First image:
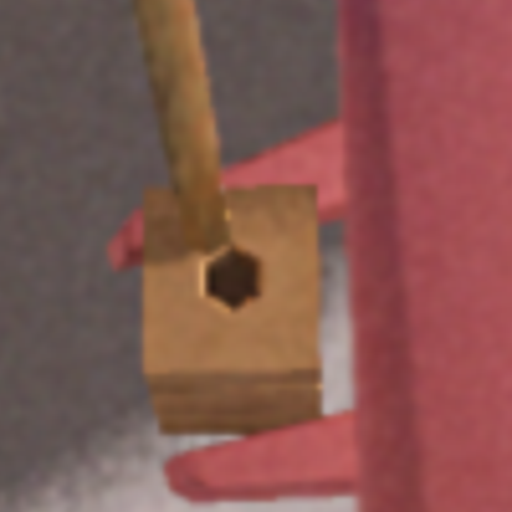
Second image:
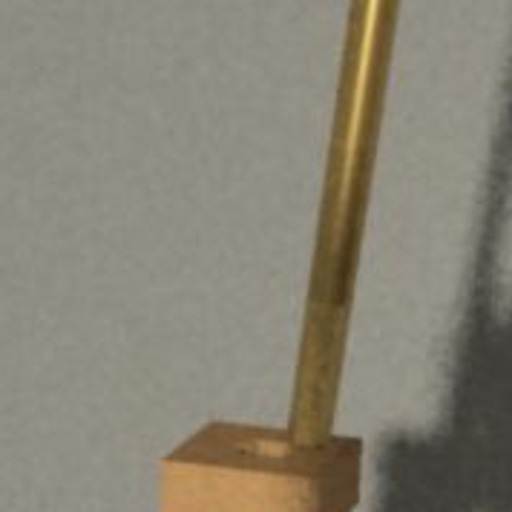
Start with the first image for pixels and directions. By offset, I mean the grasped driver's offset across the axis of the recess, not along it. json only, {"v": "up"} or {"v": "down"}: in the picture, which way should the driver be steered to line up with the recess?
{"v": "down"}
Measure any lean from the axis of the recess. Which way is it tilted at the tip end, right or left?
right
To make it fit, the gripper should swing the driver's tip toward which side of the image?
Left
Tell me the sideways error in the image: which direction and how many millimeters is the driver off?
Left, 1.5 mm
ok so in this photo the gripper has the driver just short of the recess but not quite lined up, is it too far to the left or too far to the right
too far to the left
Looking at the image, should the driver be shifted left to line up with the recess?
No
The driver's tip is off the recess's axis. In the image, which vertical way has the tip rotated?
Down
